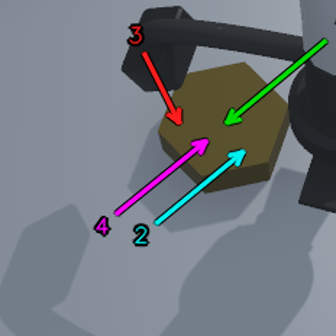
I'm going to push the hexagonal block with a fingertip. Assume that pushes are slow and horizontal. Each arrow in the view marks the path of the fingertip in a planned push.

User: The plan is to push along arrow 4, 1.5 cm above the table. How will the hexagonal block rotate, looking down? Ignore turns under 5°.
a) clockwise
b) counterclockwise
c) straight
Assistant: c
